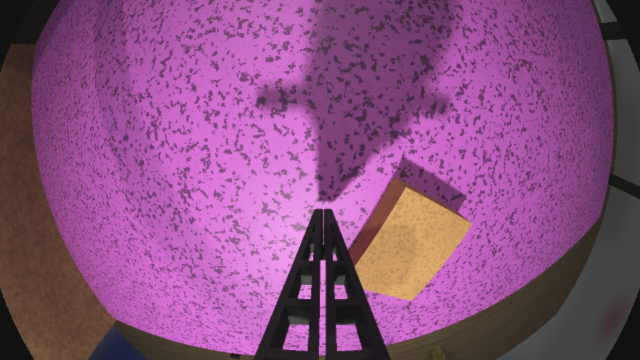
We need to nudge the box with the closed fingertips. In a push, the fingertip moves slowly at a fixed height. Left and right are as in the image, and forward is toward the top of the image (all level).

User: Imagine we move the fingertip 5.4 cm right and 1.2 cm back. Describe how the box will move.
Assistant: It slides, and turns clockwise by about 15° (seen from above).

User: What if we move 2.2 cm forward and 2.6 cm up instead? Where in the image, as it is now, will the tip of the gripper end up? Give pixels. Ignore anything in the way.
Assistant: [323, 199]
